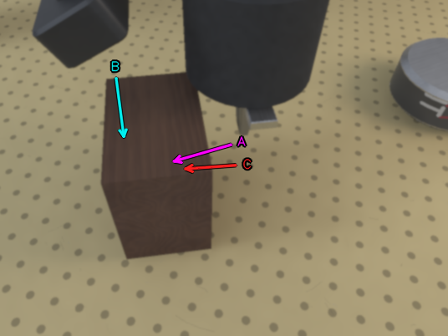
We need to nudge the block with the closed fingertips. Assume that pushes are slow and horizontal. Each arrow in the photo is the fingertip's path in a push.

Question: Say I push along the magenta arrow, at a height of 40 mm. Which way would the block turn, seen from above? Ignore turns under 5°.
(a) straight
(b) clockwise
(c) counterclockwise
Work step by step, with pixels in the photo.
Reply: The push goes from [231, 144] to [174, 161].
In the photo, it goes mostly left.
The center of mass is at [160, 166].
The push's line passes through the center of mass.
Pushing left, through the center of mass, slides it with almost no turn.
Answer: a
